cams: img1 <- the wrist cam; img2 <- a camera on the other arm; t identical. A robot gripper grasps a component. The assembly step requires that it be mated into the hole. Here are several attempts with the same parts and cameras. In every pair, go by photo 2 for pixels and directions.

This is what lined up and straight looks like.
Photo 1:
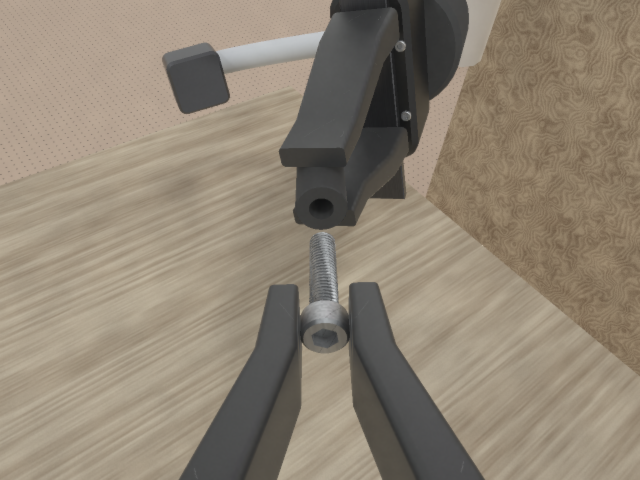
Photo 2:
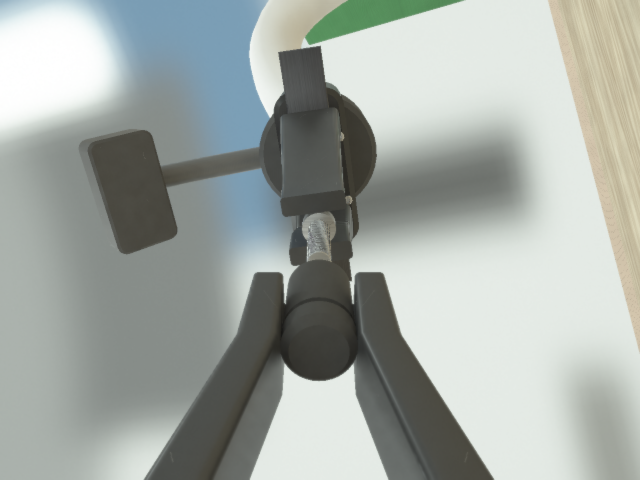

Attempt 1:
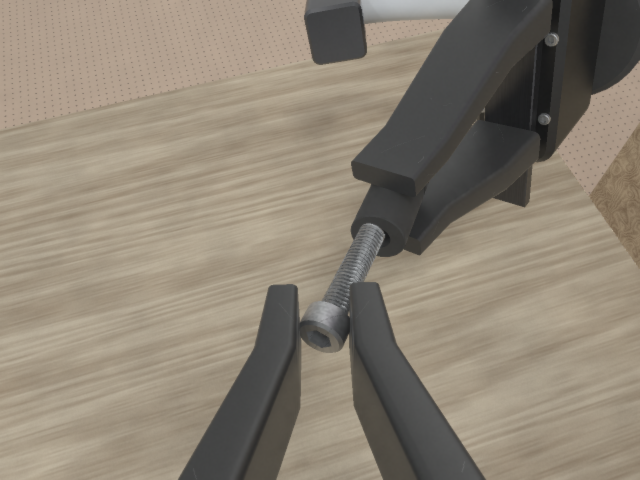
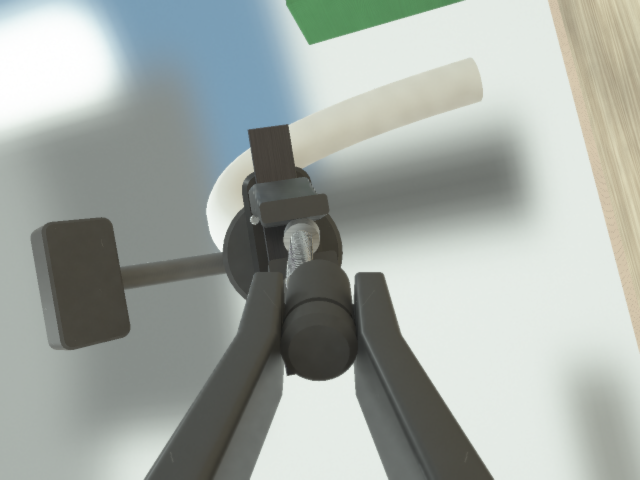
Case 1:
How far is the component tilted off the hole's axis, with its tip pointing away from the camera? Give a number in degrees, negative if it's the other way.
+2

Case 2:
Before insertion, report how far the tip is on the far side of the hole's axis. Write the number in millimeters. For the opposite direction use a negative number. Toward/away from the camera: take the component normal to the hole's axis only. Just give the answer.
+0.7

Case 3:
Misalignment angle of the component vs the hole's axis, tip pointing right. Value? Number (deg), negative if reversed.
0
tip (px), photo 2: (299,283)
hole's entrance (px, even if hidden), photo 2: (319,288)
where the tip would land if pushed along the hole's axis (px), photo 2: (298,289)
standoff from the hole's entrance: 4.1 mm

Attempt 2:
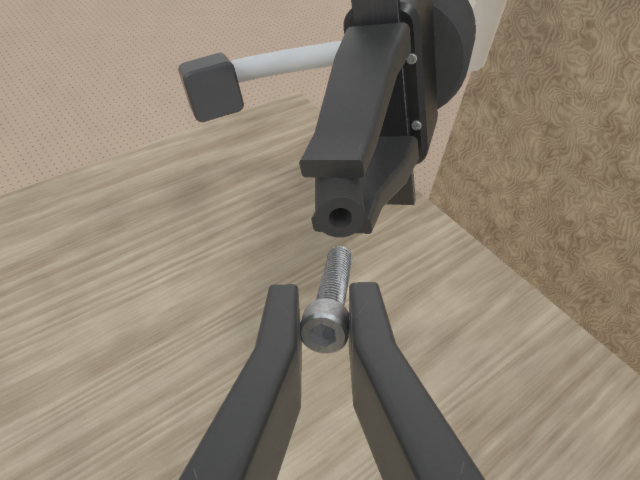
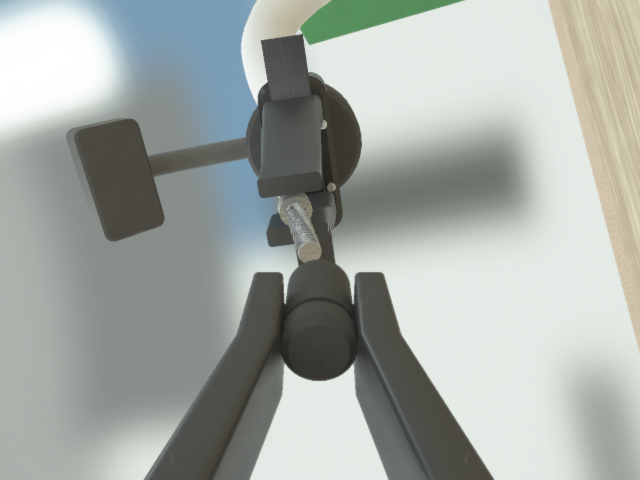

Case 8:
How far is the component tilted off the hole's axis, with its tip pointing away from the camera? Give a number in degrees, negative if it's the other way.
+7

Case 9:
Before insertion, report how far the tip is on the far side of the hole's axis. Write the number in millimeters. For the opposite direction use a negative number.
-0.7

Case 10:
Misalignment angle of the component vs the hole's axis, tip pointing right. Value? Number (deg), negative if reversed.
+10
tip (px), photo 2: (310,252)
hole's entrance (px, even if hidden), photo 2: (319,288)
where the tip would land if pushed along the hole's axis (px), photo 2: (308,285)
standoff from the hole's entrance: 25.4 mm

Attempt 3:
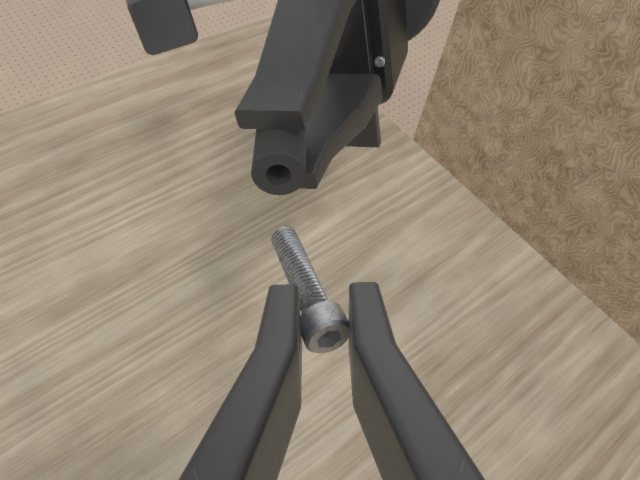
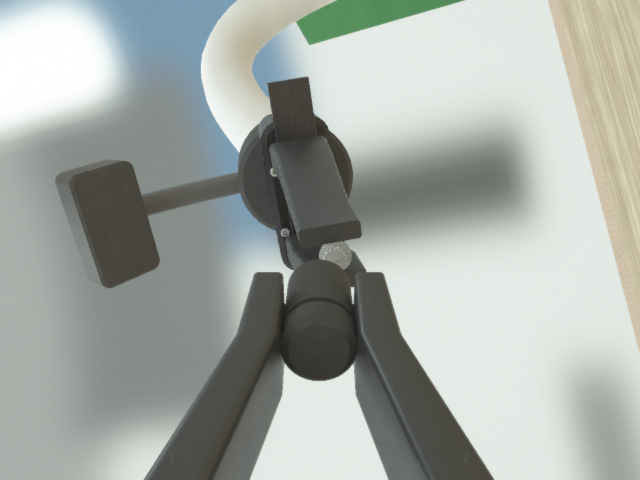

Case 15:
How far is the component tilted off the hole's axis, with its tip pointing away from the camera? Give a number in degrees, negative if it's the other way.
-19

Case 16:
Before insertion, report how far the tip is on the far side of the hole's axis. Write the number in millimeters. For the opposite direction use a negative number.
+1.4

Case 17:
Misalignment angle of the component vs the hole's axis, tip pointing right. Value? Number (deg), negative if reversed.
-1
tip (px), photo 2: (335,261)
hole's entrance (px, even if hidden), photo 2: (319,288)
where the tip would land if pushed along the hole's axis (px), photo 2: (337,292)
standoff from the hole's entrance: 23.2 mm

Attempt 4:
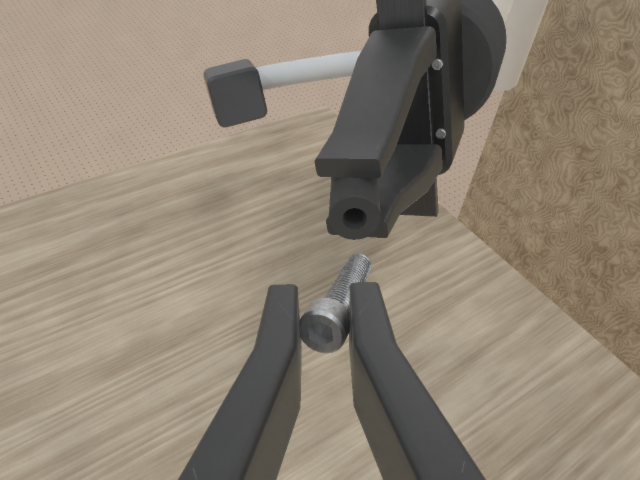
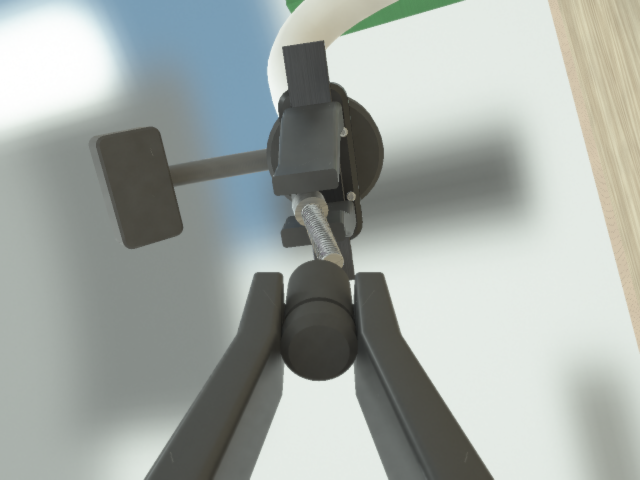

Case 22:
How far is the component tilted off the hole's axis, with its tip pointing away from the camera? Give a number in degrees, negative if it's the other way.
+14

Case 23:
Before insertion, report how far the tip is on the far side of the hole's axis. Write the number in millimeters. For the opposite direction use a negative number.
+1.2

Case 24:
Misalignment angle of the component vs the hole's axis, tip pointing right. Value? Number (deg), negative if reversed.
+12
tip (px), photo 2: (332,263)
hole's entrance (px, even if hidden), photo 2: (319,288)
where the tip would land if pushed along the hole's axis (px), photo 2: (333,291)
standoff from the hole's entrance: 20.5 mm

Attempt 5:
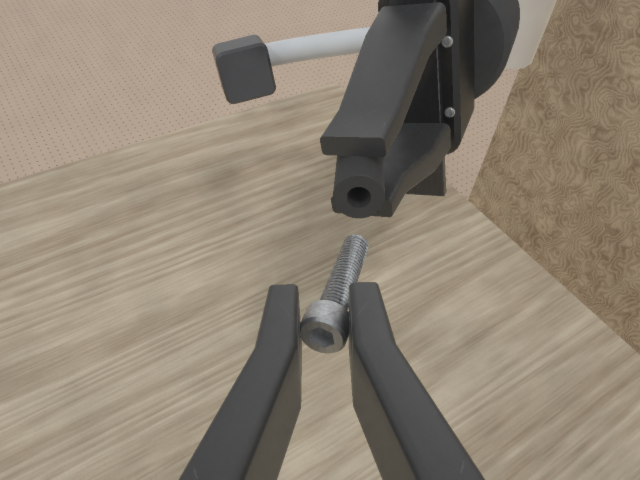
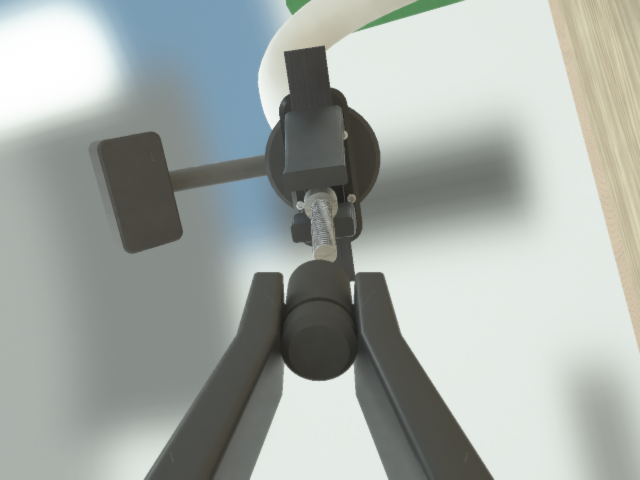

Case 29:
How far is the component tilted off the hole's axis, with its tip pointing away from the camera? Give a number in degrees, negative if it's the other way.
+11

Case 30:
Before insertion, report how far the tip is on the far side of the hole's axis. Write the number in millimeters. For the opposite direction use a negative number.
-0.5

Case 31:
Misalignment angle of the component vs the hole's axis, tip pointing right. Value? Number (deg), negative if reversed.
+2
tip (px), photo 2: (325,255)
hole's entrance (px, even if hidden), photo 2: (319,288)
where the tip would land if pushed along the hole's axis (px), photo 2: (325,286)
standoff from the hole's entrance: 23.8 mm
